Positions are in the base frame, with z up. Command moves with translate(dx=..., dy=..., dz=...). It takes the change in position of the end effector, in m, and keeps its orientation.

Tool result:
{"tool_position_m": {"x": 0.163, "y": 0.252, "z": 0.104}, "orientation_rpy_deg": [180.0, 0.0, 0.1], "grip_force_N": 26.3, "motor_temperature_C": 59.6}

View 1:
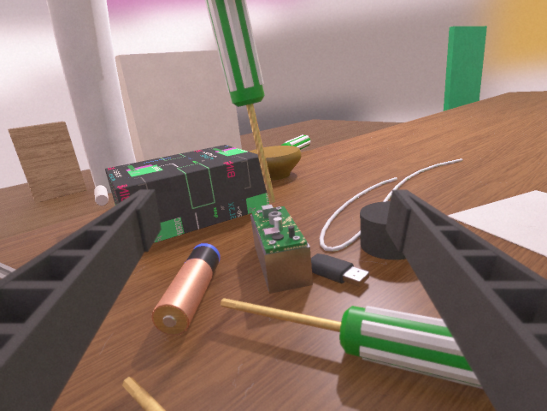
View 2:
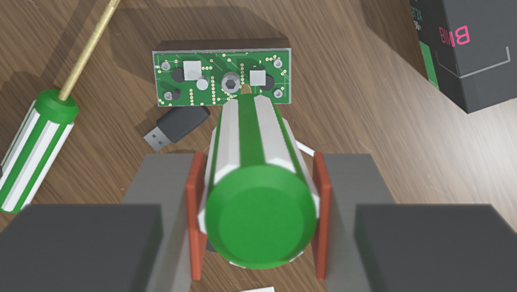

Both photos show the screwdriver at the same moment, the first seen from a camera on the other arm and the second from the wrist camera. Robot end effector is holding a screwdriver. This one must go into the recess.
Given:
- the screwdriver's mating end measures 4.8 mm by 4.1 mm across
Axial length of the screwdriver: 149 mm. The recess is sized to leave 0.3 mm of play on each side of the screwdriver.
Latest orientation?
[180.0, 0.0, 0.1]
